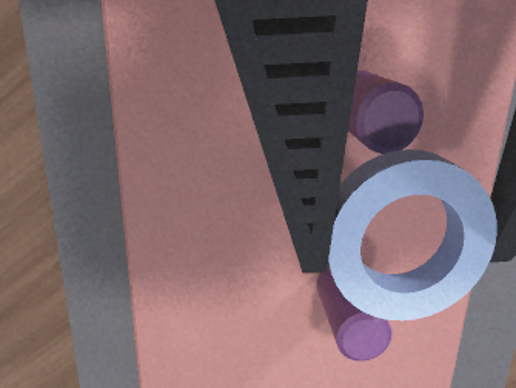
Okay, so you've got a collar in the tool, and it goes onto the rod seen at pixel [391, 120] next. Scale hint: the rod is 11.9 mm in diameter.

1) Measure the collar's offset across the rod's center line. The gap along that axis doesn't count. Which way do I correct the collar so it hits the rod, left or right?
left
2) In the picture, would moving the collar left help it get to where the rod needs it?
Yes
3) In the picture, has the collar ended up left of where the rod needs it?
No
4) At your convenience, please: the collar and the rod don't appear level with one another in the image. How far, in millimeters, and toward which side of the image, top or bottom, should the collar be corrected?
Toward the top, 18 mm
